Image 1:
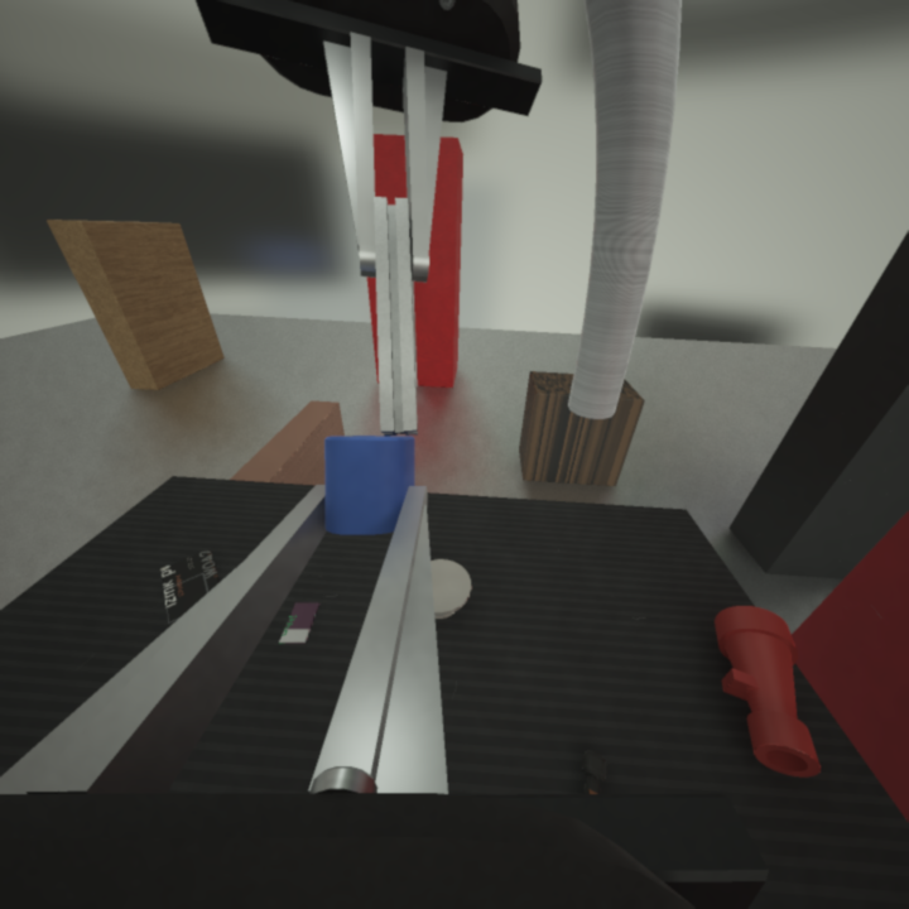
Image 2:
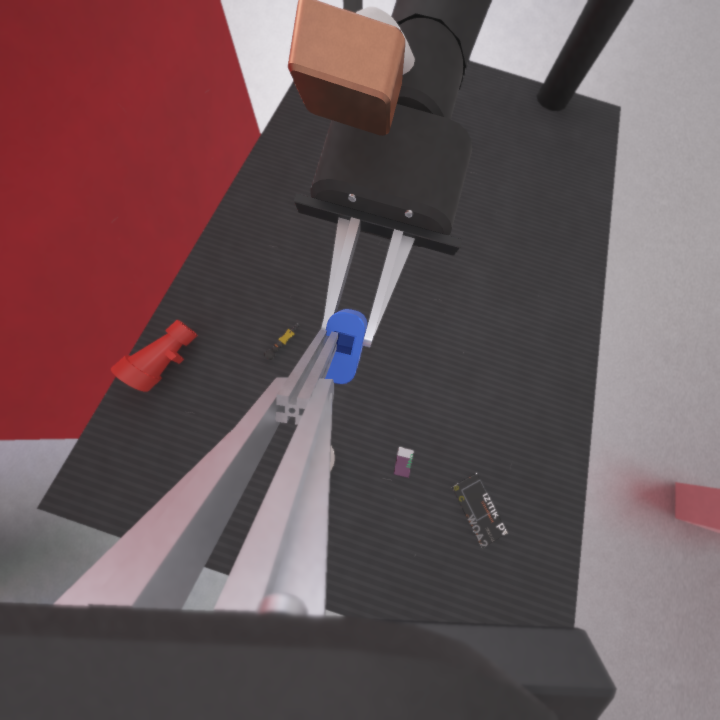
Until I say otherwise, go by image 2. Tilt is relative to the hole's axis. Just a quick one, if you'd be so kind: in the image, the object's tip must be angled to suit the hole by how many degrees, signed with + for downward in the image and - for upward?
+9°

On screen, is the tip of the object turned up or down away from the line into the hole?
up

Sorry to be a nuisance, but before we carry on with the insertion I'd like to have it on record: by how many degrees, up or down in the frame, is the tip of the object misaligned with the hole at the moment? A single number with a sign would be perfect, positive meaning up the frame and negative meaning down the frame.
+9°

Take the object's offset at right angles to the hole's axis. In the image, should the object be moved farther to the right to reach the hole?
Yes

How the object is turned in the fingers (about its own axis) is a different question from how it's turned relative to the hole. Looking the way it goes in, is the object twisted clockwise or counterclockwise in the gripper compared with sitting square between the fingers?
It's twisted clockwise in the gripper.

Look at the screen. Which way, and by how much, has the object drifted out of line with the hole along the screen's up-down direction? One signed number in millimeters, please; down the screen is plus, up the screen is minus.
-2.6 mm
